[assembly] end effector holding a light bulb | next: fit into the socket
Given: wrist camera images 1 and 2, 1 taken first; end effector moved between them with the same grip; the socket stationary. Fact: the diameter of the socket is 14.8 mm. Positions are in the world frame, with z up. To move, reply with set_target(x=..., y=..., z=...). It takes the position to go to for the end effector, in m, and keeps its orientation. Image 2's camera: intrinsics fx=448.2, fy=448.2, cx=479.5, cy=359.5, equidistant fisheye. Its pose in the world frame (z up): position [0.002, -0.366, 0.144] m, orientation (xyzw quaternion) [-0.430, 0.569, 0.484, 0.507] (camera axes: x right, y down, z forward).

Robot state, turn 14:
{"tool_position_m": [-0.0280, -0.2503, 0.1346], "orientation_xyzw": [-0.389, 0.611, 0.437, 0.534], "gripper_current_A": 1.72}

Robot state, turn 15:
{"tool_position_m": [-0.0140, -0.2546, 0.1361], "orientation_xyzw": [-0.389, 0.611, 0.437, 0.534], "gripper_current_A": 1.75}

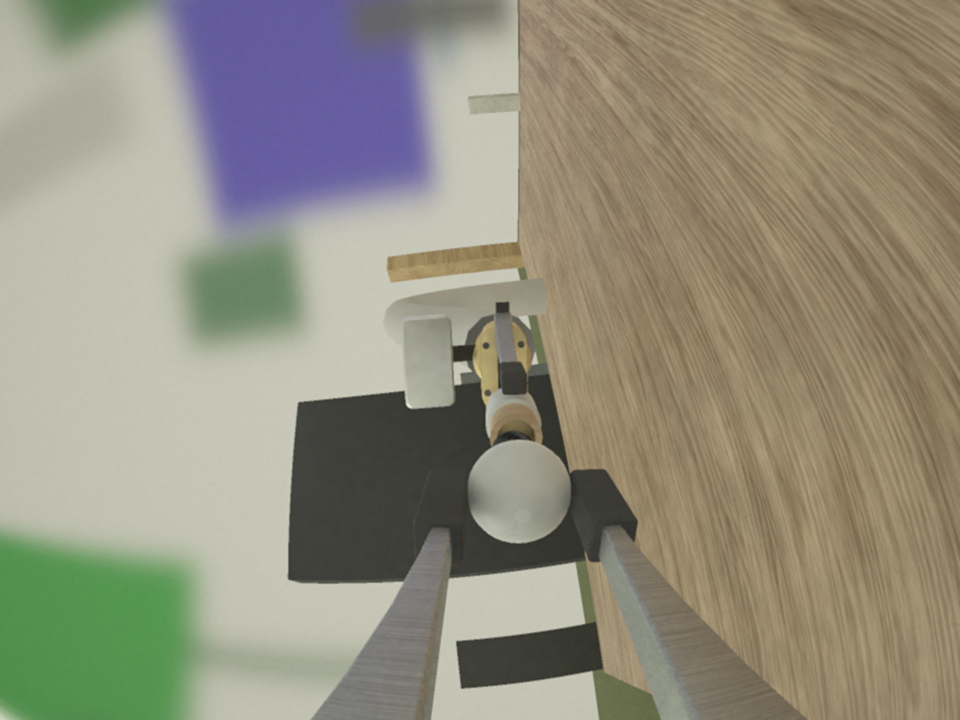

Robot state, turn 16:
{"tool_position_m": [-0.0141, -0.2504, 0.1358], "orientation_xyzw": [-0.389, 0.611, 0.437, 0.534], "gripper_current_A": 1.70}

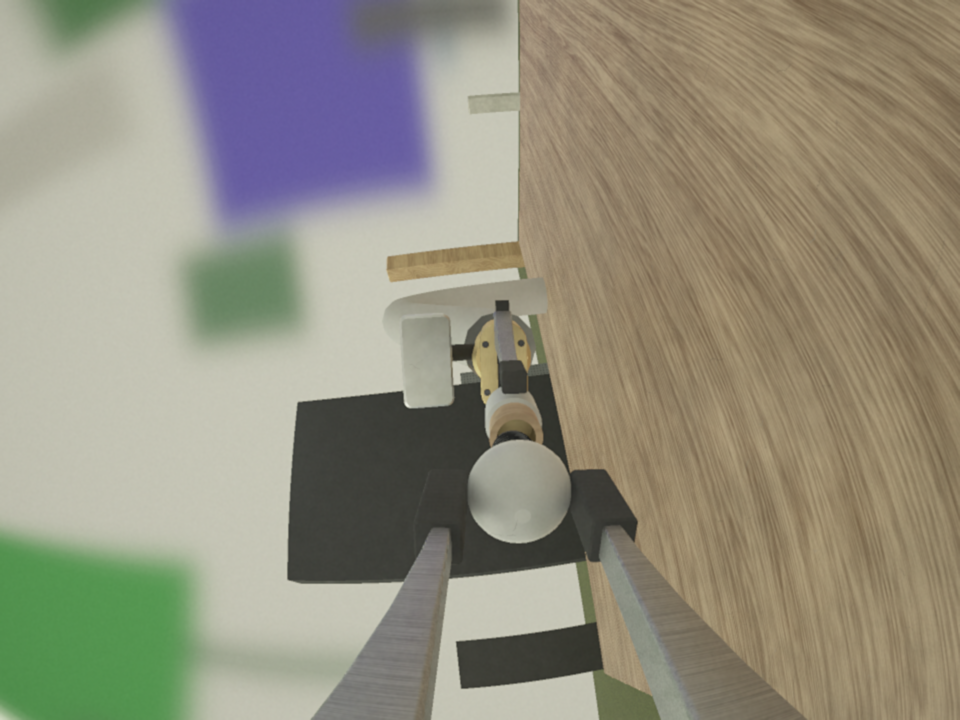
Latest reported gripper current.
1.70 A
